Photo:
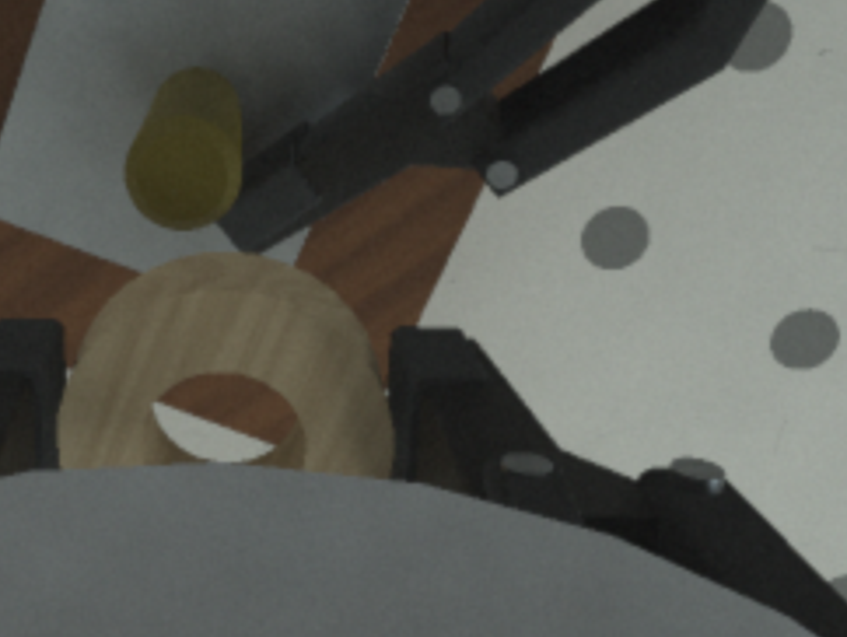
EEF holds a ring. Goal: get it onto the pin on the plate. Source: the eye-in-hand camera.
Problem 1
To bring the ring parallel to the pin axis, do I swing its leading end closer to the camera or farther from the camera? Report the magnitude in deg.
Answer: farther, 2°
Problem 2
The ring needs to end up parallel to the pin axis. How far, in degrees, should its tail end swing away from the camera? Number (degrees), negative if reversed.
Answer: -2
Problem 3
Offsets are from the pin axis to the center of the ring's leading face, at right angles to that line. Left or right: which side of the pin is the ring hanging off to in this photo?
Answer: right
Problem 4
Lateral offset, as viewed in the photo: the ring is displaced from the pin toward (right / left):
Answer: Right
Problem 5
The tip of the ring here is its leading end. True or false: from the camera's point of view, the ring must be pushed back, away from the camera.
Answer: False
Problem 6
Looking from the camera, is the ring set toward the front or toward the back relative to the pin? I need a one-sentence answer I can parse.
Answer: It is set toward the back.
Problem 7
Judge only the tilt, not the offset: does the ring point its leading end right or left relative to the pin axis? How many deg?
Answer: right, 1°
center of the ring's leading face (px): (225, 395)
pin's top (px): (181, 177)
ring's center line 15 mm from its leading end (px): (222, 446)
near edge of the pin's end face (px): (185, 132)
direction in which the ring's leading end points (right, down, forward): [0.11, -0.34, 0.94]
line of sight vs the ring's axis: 26°
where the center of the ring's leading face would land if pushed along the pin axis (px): (226, 366)
